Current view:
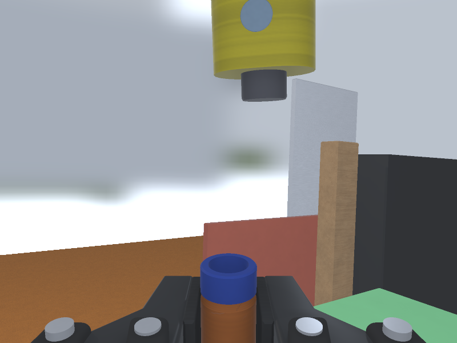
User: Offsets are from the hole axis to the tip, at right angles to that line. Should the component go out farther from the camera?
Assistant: Yes
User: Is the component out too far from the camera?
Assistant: No
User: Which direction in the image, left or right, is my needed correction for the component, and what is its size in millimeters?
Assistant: Left, 7.3 mm
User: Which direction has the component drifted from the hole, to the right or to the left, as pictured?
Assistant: It has drifted to the right.
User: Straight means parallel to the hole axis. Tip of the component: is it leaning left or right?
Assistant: Right.
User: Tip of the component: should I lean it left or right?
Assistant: Left.
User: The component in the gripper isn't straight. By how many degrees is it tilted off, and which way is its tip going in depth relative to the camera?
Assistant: 3°, tip toward the camera
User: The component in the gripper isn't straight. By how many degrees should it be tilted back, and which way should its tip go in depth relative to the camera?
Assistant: 3°, tip away from the camera
